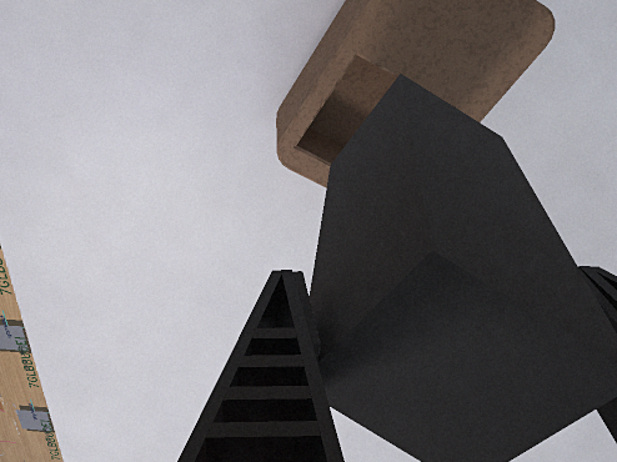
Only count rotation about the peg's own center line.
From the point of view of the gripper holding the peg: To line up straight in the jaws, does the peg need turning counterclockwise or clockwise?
counterclockwise
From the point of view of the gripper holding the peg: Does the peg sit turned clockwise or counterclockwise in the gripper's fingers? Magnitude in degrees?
clockwise, 28 deg
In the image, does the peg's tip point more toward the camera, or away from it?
away
